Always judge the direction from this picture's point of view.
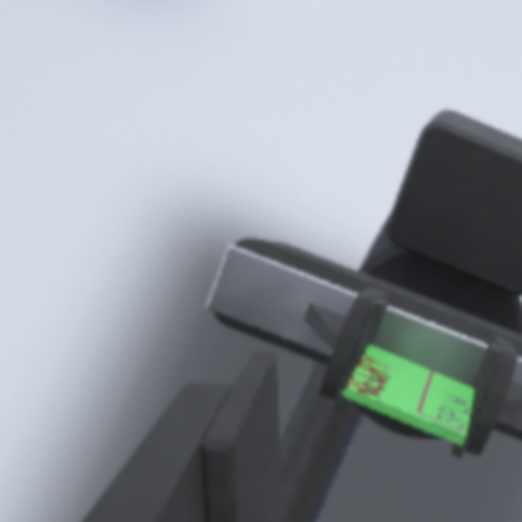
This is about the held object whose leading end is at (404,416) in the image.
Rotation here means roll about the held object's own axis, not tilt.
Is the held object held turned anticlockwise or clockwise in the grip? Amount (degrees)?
2° clockwise
